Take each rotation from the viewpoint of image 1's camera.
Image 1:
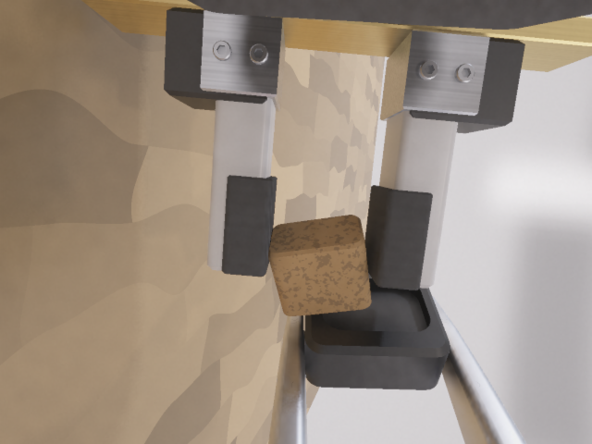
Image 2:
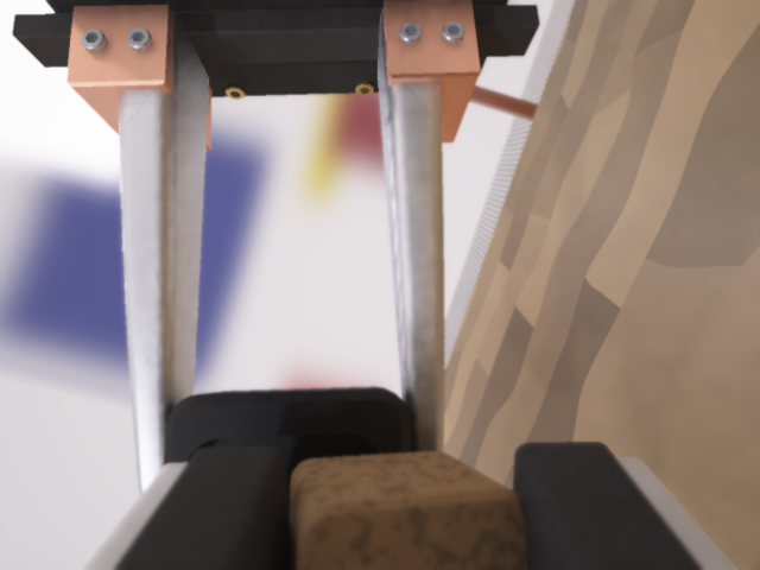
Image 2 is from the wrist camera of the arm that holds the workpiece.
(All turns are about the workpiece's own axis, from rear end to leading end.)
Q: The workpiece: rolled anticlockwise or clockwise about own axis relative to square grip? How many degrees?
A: 0 deg
